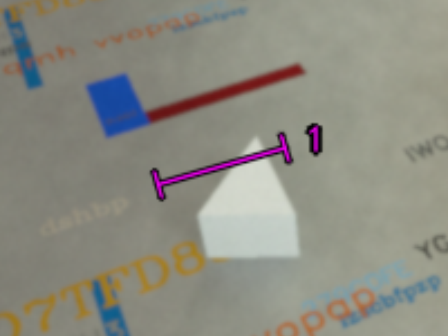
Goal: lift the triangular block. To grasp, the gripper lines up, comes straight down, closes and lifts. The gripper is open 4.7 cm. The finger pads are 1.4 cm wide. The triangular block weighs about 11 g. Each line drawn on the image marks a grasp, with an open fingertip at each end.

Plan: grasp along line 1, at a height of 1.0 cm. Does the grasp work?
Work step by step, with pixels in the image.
Open fingertips: [158, 184] and [285, 148]
Way in: clear.
The fingers overlap it by 1.3 cm from their tips.
Width at the pads: 0.3 cm
Once gripped, the pads press on it about 25° from head-on.
Weight: about 11 g
Center of mass: [253, 208], 2.2 cm horizontally from the middle of where it's gripped
The pads can hold that.
Answer: Yes.
